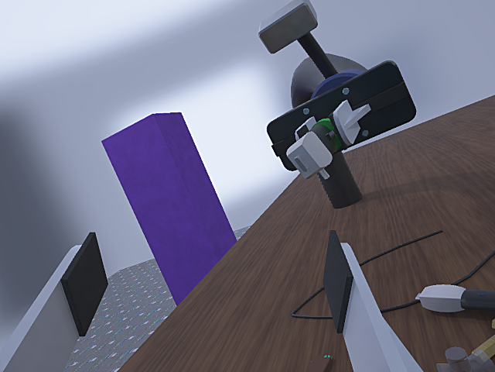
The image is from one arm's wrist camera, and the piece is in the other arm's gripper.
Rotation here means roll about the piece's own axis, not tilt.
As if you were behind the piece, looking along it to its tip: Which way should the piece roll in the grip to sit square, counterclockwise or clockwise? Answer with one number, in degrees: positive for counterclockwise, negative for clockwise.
13
